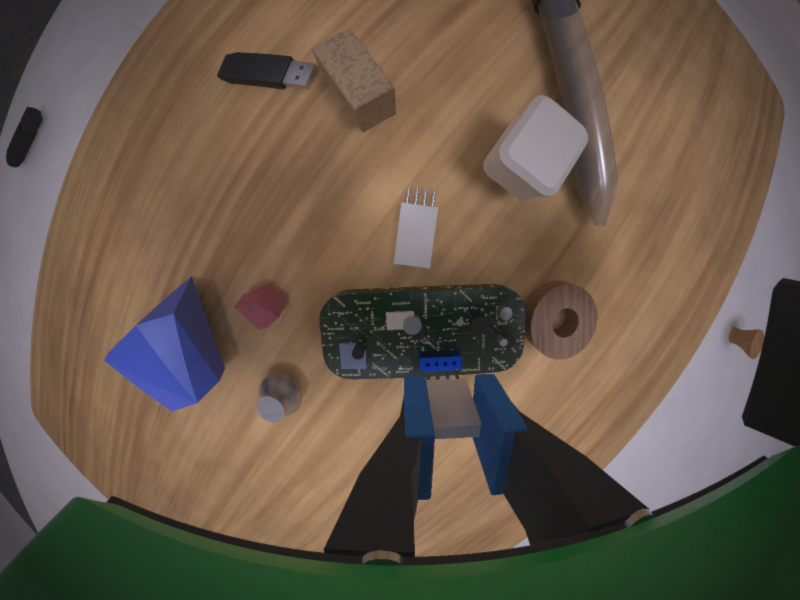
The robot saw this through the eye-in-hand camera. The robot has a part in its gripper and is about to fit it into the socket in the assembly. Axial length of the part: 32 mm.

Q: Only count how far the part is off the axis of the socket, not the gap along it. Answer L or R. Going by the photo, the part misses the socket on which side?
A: L
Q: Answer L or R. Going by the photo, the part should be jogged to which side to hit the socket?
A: R
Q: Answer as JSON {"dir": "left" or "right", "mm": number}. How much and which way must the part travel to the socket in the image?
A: {"dir": "right", "mm": 0.8}
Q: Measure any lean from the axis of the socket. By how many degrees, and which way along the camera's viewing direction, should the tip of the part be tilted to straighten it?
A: 7.1° away from the camera
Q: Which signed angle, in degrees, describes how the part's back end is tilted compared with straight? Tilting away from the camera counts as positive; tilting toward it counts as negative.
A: +7.1°
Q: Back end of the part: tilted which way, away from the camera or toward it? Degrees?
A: Away from the camera, 7.1°
